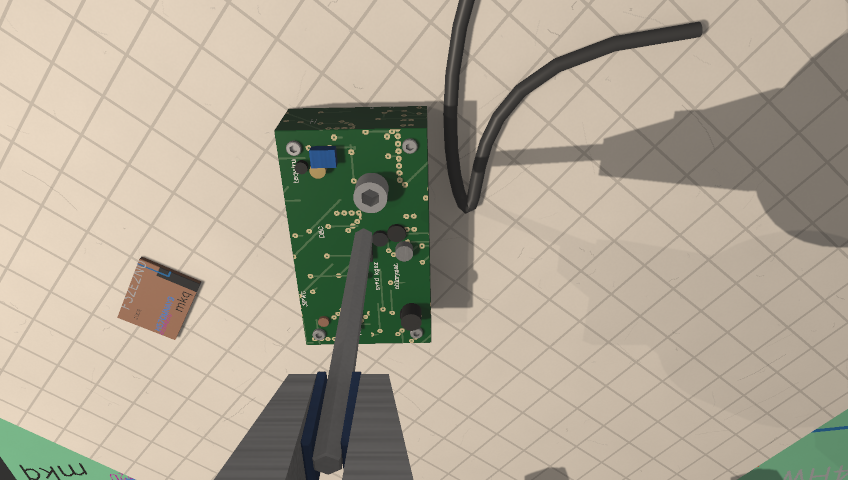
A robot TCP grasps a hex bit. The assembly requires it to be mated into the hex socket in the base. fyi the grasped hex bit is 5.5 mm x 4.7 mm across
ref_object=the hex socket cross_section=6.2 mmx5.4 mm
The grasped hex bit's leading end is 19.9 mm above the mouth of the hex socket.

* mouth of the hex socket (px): (370, 198)
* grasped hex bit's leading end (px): (364, 236)
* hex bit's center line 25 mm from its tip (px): (355, 286)
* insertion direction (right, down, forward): [-0.01, -0.49, 0.87]
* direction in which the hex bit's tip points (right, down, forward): [-0.02, -0.49, 0.87]
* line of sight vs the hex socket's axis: 26.1°
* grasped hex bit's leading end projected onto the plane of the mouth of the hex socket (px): (369, 205)
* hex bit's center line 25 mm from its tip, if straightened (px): (355, 285)

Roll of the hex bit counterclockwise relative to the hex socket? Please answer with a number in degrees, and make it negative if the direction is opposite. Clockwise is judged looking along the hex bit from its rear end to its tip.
-1.0

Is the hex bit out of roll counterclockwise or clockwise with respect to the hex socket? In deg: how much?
1.0° clockwise

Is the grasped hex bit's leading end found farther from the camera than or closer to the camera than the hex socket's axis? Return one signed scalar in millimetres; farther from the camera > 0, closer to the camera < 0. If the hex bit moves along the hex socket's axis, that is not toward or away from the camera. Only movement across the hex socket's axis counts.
2

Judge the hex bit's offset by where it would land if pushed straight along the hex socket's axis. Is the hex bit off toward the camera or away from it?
away
